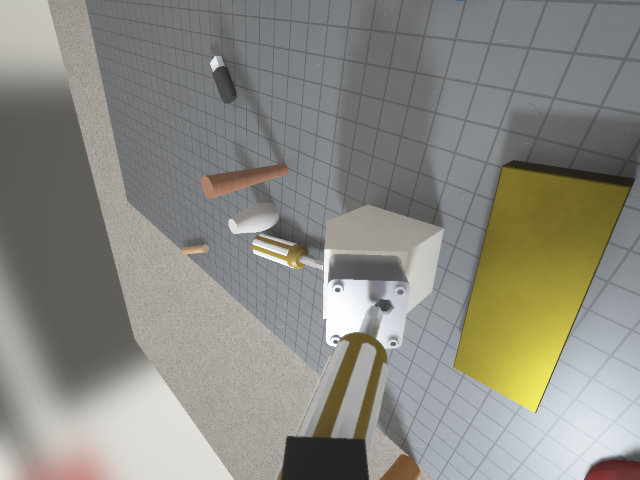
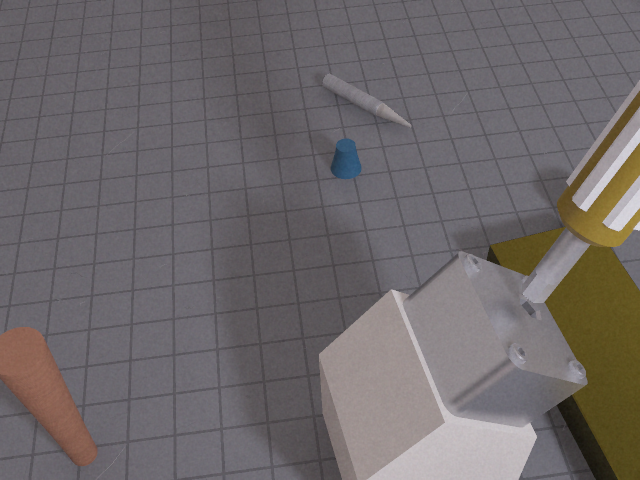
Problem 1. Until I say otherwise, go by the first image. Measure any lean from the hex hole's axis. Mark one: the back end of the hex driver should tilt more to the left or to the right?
right
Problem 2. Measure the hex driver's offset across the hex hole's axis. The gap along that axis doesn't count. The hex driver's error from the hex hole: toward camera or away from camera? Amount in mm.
Toward camera, 1 mm.
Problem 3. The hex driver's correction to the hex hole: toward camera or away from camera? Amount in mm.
Away from camera, 1 mm.
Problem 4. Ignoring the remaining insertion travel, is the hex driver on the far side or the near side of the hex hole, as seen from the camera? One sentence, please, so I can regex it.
It is on the near side.
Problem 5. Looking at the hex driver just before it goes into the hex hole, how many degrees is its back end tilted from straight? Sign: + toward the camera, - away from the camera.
+8°
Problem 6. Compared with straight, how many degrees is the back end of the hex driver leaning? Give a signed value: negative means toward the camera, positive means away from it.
-8°
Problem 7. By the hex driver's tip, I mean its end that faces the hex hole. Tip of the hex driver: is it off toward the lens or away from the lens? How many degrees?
Away from the lens, 8°
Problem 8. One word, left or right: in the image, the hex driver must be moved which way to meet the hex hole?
right
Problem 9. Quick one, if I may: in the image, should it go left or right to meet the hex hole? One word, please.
right
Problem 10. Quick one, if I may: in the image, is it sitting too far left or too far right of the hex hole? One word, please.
left
